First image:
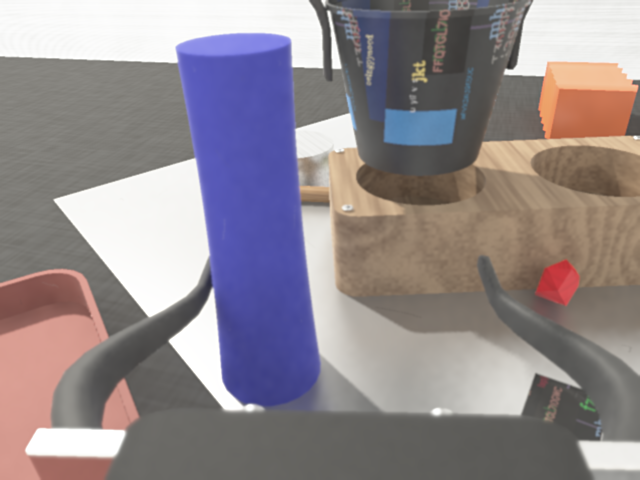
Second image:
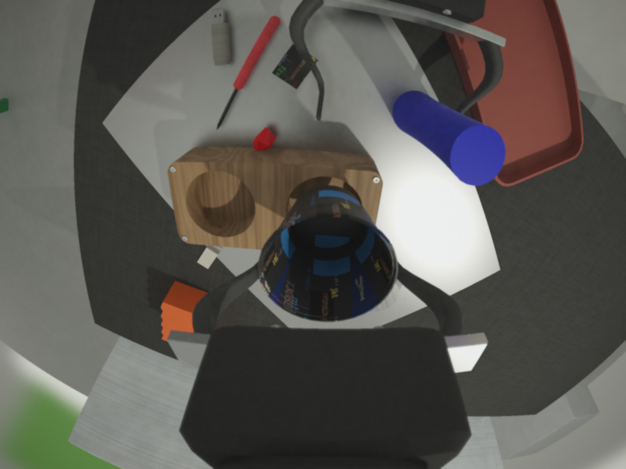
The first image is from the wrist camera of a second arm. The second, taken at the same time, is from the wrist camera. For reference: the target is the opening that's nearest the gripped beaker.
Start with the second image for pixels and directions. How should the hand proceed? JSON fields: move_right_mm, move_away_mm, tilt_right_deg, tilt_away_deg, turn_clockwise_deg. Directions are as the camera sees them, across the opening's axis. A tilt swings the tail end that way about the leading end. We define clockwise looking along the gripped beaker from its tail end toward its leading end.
{"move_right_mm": -2.3, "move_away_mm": 1.9, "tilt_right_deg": -1, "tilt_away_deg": 0, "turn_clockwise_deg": 0}

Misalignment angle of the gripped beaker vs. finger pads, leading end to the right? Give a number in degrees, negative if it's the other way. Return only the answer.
-0.5
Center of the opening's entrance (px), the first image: (419, 176)
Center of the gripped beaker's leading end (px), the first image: (417, 151)
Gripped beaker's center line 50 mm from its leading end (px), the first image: (423, 24)
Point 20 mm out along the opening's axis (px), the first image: (422, 131)
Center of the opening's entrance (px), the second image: (324, 212)
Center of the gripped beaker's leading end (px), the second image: (327, 218)
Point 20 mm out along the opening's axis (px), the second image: (323, 226)
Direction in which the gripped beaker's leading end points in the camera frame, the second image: [0.04, -0.54, 0.84]
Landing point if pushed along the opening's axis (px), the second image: (327, 210)
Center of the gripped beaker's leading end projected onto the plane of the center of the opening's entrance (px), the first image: (415, 178)

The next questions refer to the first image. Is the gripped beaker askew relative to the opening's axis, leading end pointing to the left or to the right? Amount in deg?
Right, 0.6 degrees

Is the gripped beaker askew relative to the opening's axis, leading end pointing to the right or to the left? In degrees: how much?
Right, 0.6 degrees
